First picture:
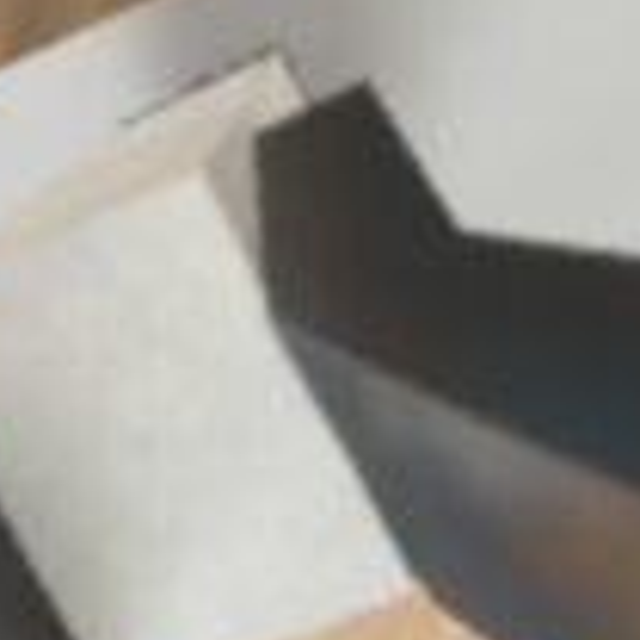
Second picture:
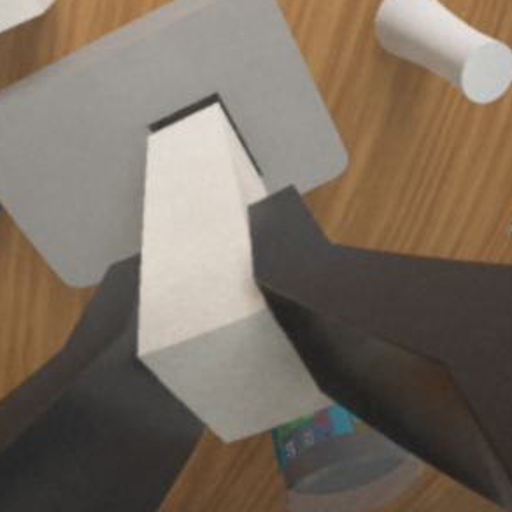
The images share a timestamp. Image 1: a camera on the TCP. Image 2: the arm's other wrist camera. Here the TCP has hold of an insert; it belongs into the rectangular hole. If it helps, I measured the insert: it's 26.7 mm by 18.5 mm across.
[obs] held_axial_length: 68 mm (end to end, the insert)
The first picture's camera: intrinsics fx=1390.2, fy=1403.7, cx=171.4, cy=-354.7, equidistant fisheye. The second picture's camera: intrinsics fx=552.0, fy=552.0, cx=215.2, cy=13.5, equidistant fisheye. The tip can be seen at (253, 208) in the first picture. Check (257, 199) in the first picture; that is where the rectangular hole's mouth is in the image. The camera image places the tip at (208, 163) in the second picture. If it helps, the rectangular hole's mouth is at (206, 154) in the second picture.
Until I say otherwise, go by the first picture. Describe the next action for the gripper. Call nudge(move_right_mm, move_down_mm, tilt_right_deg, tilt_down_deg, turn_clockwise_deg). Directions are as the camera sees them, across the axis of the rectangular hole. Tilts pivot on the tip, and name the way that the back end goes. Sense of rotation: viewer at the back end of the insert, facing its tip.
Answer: nudge(0.1, 0.0, 0, 0, 0)
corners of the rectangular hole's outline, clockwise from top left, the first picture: (120, 121), (282, 45), (395, 273), (232, 347)
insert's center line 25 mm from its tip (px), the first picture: (230, 268)
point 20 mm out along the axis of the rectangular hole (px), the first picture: (240, 242)
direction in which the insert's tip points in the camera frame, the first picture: [0.13, 0.20, 0.97]
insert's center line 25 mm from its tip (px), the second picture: (217, 220)
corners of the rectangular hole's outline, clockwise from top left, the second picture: (147, 127), (216, 94), (262, 178), (198, 207)
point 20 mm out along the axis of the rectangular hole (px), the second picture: (213, 196)
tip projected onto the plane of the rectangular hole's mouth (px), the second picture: (207, 154)
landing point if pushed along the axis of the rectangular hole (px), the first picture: (256, 199)
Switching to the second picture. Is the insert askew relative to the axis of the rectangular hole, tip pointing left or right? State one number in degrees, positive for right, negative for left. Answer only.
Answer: 0
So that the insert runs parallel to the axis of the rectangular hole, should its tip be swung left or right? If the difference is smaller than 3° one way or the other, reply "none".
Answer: none
